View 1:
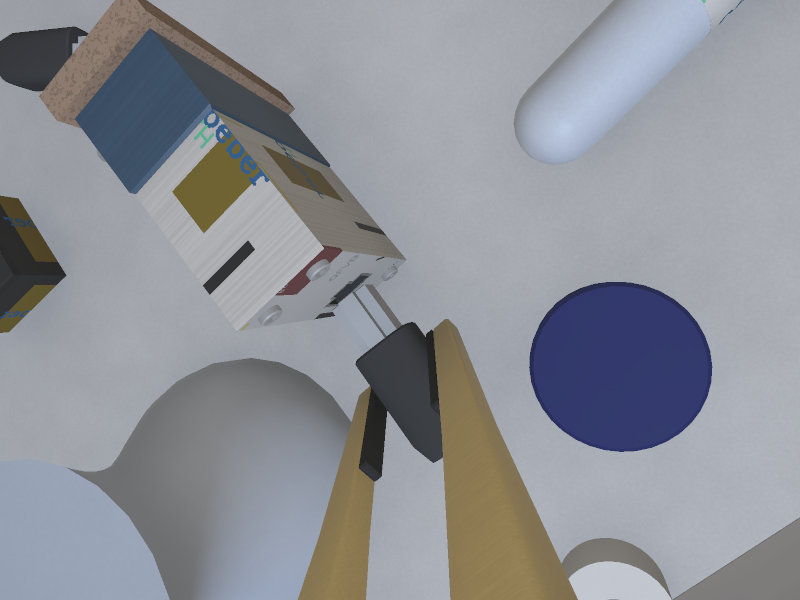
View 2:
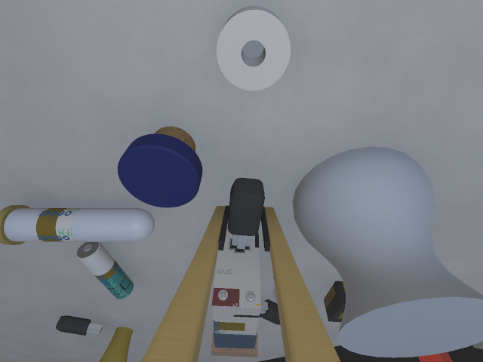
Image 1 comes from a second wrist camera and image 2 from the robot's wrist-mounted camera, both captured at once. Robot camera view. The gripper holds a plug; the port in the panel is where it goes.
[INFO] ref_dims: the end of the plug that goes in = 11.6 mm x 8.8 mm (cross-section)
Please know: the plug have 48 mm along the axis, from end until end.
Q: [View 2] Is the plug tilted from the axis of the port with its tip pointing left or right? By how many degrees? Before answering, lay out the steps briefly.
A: Tip at (241, 241)
30 mm back along its center line: (245, 209)
If it were straight, that would be at (242, 209)
The difference has a component of 2.8 px right
At about 1.78 px/mm, that's 2.8 / 1.78 = 1.6 mm
Its rear end leans asin(1.6 / 30) = 3° that way, so its tip points left
Answer: 3 degrees left
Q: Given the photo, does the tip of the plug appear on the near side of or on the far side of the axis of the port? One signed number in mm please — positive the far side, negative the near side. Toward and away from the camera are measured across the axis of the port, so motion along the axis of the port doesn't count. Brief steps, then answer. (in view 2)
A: View 2: tip at (241, 241), port at (239, 244)
View 1: tip at (351, 296), port at (348, 290)
Let g be the gap along the axis, d the offset away from view 2's camera, and s the offset to the right in view 2
s ≈ 0.7 mm
In view 2 it looks 1.6 mm out along the axis: 0.59 g + 0.81 d = 1.6
In view 1 it looks 2.0 mm out along the axis: 0.97 g + 0.22 d + 0.06 s = 2.0
Solving: g = 1.9 mm, d = 0.6 mm
Answer: 0.6
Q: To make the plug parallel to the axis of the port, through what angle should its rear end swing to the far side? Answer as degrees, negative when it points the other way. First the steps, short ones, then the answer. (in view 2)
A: Tip at (241, 241)
30 mm back along its center line: (245, 209)
If it were straight, that would be at (242, 209)
The difference has a component of 0.1 px to the far side
At about 1.29 px/mm, that's 0.1 / 1.29 = 0.1 mm
Its rear end leans asin(0.1 / 30) = 0° that way
Answer: 0
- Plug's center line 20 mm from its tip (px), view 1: (395, 356)
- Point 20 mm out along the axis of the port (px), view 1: (394, 347)
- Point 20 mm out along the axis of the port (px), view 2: (240, 223)
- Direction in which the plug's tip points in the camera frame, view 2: [-0.08, 0.77, 0.64]
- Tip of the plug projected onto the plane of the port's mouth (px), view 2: (240, 243)
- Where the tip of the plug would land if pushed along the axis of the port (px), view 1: (347, 291)
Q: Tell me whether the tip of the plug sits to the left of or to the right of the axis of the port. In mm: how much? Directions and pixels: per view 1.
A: 0.5 mm left
